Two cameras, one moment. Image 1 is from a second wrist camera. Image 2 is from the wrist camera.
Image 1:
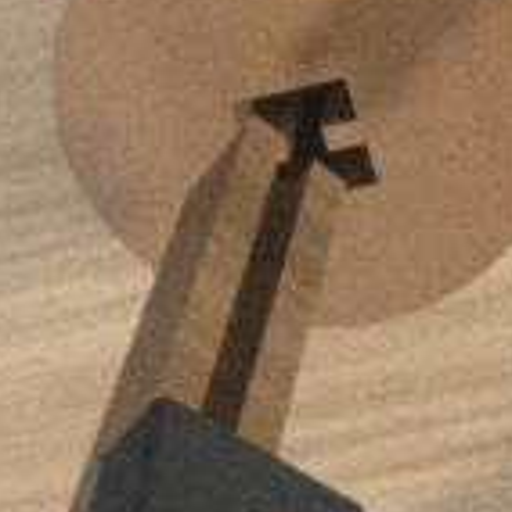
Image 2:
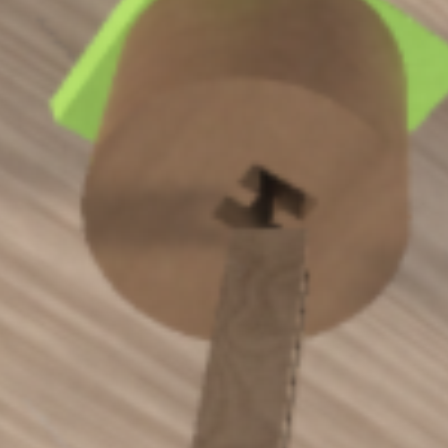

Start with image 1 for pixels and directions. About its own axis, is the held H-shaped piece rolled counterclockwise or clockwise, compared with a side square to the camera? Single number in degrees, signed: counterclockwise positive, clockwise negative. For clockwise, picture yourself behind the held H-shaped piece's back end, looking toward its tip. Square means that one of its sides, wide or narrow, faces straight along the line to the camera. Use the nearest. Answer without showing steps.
-20

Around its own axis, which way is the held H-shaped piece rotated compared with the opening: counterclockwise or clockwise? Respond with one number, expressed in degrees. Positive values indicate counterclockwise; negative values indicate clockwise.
36

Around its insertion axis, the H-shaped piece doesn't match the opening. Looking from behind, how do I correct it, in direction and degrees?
Clockwise by 36°

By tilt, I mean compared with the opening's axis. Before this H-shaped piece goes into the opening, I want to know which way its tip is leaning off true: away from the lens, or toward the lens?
Away from the lens

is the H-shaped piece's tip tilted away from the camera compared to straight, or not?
yes
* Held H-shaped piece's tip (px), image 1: (265, 188)
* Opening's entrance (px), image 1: (304, 144)
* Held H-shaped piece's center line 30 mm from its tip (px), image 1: (207, 374)
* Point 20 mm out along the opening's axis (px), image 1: (274, 270)
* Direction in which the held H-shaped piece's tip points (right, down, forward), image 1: [0.10, -0.59, 0.80]
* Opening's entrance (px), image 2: (264, 208)
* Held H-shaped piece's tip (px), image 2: (271, 256)
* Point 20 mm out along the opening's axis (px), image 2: (255, 306)
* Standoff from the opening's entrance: 7.9 mm
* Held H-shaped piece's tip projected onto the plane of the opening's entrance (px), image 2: (275, 220)
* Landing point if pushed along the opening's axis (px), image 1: (278, 141)
